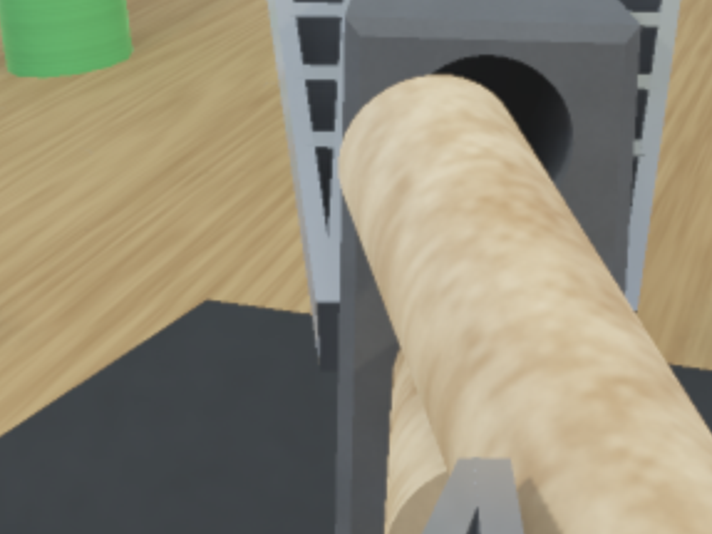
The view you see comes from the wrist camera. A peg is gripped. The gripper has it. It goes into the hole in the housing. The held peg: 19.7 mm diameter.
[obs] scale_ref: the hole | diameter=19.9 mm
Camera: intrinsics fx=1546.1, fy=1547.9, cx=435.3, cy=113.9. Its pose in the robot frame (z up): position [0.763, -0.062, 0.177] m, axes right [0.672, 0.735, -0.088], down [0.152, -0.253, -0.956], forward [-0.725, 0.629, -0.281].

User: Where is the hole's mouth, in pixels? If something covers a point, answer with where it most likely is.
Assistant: (486, 141)
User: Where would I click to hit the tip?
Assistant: (428, 159)
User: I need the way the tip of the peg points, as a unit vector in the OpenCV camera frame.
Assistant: [-0.23, -0.43, 0.87]
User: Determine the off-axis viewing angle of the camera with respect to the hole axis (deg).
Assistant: 13
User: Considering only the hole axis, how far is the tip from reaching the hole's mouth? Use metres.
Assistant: Can't tell exactly when looking along the axis: about 0.0030 to 0.0210 m. A look from the side would settle it.
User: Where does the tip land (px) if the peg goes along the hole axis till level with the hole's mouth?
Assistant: (428, 138)
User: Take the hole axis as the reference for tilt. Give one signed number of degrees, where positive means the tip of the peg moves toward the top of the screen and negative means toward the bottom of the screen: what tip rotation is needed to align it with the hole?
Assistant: -14
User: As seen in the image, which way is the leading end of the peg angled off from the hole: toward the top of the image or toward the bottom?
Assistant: top
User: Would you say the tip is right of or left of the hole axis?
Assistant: left
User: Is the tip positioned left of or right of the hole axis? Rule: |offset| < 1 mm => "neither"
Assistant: left
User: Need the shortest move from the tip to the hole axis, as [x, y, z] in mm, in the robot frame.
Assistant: [4.3, 4.8, -0.9]
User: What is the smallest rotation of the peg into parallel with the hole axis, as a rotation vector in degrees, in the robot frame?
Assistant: [-9, -12, -12]
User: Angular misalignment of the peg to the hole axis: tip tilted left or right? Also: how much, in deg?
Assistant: 13° left
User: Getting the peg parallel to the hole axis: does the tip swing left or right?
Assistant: right
